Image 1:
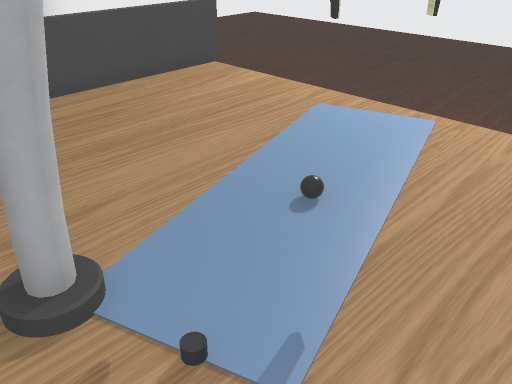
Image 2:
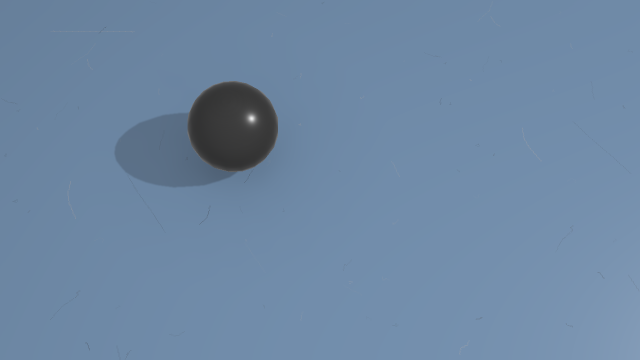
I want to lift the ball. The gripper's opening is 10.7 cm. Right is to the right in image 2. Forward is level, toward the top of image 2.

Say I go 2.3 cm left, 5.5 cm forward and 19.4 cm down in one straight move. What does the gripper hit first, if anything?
Nothing
